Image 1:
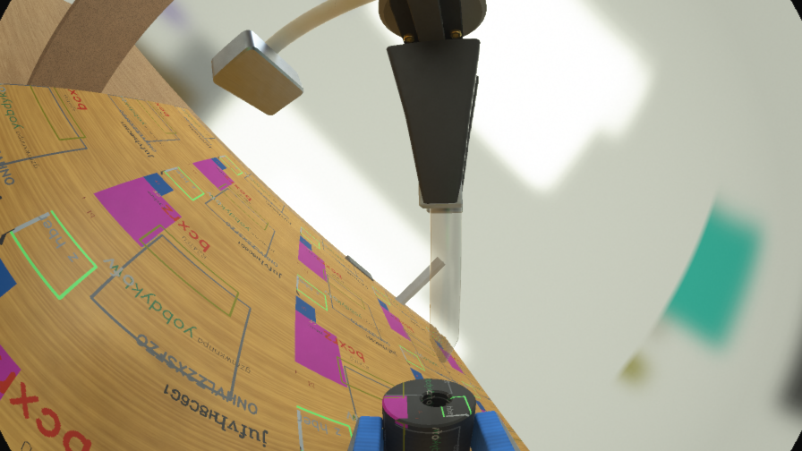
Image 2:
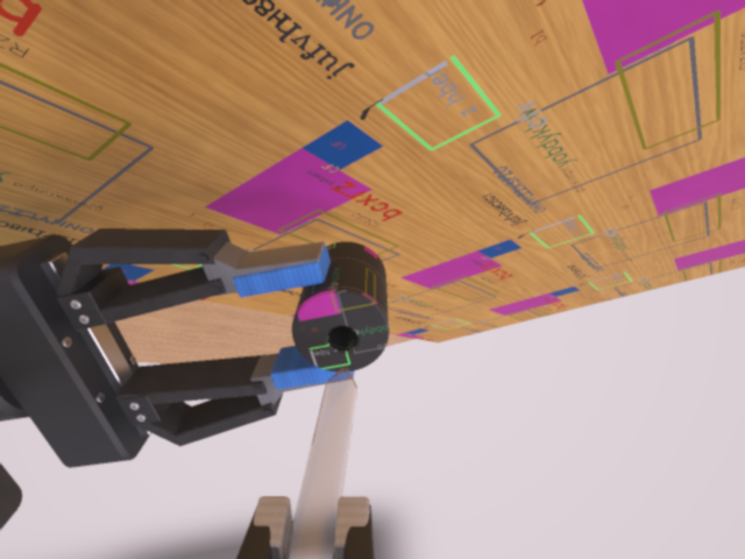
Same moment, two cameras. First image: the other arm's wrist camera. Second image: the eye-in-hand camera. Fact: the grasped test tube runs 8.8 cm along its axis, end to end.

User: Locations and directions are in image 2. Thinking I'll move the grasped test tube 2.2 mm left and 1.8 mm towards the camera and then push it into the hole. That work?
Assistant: No. Tilt the grasped test tube's rear end 3° right, pivoting on its tip. Then make that move, and slide it straight in.
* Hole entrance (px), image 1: (436, 398)
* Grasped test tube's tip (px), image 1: (442, 361)
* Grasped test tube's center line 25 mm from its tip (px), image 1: (444, 308)
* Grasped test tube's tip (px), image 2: (344, 370)
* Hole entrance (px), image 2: (342, 339)
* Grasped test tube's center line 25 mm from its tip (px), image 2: (336, 413)
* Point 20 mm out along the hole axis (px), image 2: (339, 367)
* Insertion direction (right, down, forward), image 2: [0.00, -0.44, 0.90]
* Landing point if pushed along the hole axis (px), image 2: (347, 343)
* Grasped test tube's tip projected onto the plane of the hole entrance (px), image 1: (441, 396)
